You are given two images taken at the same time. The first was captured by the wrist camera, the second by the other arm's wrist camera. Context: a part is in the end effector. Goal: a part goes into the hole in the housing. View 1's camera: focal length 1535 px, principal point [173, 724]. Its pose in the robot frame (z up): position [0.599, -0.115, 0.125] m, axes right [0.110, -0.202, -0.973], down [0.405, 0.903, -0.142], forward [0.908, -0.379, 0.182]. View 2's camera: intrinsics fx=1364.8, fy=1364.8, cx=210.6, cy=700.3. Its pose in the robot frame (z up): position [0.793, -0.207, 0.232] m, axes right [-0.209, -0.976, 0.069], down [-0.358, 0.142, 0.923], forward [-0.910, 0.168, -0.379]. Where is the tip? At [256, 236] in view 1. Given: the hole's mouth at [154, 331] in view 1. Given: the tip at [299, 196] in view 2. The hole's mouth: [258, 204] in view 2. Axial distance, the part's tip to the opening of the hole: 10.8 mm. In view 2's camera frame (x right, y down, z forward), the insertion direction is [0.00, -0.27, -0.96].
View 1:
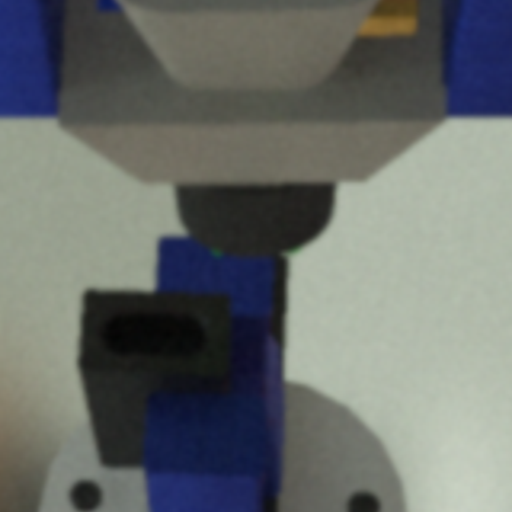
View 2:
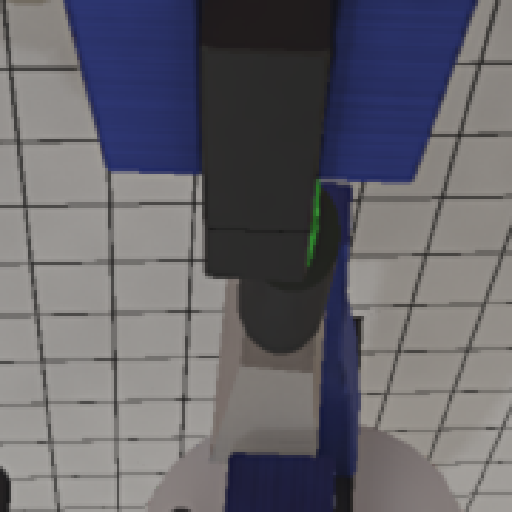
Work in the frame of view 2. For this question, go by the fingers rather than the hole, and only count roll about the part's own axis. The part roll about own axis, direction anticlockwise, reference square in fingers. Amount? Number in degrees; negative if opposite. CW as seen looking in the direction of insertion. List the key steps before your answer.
Across its tip, its midline runs from [281, 194] to [318, 198]
Square in the fingers, that would run from [281, 194] to [318, 198]
So it's rolled about 0°
Answer: 0
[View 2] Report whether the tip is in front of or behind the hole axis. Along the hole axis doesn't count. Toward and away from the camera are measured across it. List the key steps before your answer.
View 2: tip at [299, 196], hole at [258, 204]
View 1: tip at [256, 236], hole at [154, 331]
Let g be the gap along the axis, d the offset away from view 2's camera, and s the offset to the right in view 2
s ≈ 3.4 mm
In view 2 it looks -0.8 mm out along the axis: 0.59 g - 0.81 d + 0.02 s = -0.8
In view 1 it looks 9.3 mm across the axis (right is positive): 0.99 d + 0.14 s = 9.3
Solving: g = 10.8 mm, d = 8.9 mm
Answer: Behind
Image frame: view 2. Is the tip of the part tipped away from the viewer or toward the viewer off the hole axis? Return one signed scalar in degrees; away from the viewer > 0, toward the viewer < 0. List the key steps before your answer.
Tip at [299, 196]
30 mm back along its center line: [268, 374]
If it were straight, that would be at [283, 369]
The difference has a component of 6.5 px toward the viewer
At about 8.25 px/mm, that's 6.5 / 8.25 = 0.8 mm
Its back end leans asin(0.8 / 30) = 2° that way, so its tip points away from the viewer
Answer: +2
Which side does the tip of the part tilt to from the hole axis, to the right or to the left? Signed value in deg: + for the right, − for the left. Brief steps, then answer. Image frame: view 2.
Tip at [299, 196]
30 mm back along its center line: [268, 374]
If it were straight, that would be at [283, 369]
The difference has a component of 15.2 px to the left
At about 9.2 px/mm, that's 15.2 / 9.2 = 1.7 mm
Its back end leans asin(1.7 / 30) = 3° that way, so its tip points to the right
Answer: +3
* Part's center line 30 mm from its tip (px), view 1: [250, 18]
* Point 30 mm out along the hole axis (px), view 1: [133, 139]
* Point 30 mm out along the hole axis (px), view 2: [249, 392]
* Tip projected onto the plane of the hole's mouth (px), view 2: [307, 111]
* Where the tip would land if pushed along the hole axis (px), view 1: [254, 297]
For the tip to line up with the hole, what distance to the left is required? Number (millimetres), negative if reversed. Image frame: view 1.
+9.1
